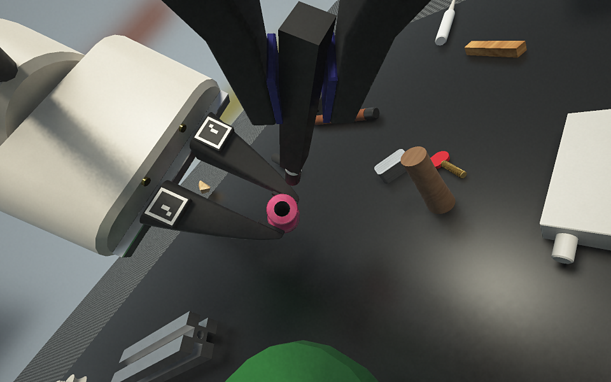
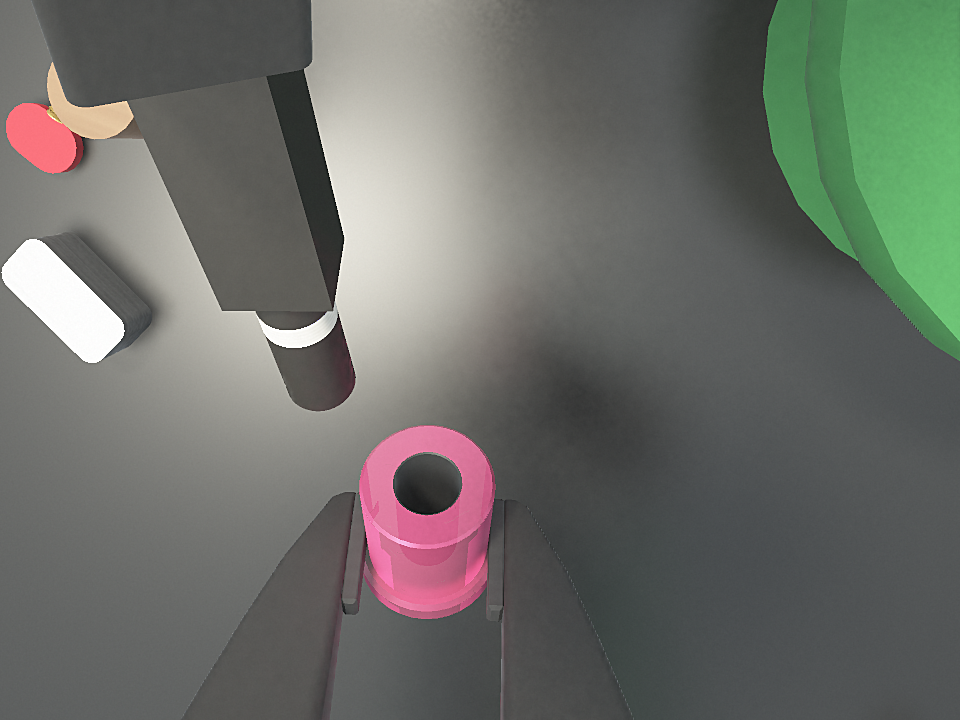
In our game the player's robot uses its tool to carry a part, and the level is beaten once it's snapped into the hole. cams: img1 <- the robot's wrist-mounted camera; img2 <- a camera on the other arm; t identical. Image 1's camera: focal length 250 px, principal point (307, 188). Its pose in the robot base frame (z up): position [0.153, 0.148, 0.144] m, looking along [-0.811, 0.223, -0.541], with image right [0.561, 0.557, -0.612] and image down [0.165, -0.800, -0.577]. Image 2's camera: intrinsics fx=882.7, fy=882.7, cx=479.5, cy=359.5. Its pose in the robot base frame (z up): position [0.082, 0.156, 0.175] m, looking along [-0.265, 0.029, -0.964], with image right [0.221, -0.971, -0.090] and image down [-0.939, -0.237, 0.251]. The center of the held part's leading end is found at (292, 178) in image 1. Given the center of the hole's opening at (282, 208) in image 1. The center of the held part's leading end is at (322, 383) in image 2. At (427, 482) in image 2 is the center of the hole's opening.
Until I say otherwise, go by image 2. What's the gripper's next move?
Swing the part's back end 5 degrees to the right, pivoting on its leading end. Move the part 11 mm to the right and 3 mm toward the viewer. Then slide it straight in.
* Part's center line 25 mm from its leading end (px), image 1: (295, 152)
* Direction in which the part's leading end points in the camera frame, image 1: [-0.10, 0.37, 0.92]
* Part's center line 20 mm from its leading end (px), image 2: (280, 260)
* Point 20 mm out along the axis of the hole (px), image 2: (426, 401)
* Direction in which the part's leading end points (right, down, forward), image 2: [0.04, 0.57, 0.82]
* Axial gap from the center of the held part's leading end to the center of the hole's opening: 21 mm
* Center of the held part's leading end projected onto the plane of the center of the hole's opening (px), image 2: (339, 469)
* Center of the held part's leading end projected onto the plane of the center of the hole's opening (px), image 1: (292, 191)
